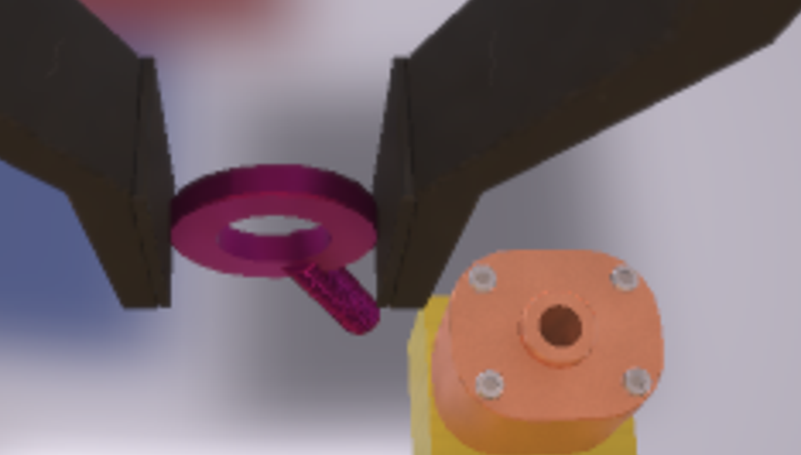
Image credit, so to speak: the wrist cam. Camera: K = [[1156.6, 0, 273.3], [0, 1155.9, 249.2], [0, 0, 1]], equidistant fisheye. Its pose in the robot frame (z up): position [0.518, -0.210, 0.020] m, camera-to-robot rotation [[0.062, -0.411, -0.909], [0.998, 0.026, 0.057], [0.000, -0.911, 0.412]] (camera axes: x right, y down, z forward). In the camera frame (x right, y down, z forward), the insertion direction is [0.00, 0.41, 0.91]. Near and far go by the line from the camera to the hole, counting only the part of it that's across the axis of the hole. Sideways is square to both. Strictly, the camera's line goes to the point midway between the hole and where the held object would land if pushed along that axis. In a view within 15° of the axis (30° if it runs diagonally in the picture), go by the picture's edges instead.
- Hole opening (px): (560, 326)
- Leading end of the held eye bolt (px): (361, 315)
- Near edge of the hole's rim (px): (553, 345)
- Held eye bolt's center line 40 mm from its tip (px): (249, 201)
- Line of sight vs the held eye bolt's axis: 26°
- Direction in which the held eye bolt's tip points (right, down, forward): [0.37, 0.36, 0.86]
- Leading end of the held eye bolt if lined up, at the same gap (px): (574, 304)
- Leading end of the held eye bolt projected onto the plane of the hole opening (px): (356, 337)

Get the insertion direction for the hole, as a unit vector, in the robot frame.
[-1.00, 0.06, 0.00]

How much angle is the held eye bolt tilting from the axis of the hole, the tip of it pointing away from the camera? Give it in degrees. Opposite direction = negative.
11

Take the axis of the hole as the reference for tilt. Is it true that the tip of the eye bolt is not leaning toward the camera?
Yes

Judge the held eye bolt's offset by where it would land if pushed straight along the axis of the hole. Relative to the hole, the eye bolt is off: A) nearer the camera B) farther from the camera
A

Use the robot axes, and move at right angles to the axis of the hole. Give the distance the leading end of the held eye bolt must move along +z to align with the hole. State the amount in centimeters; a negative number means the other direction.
0.2

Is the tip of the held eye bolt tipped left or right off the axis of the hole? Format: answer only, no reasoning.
Right

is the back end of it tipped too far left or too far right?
left

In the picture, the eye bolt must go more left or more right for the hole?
More right

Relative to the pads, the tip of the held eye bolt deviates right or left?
Right

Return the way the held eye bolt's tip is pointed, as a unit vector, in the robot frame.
[-0.90, 0.43, 0.02]
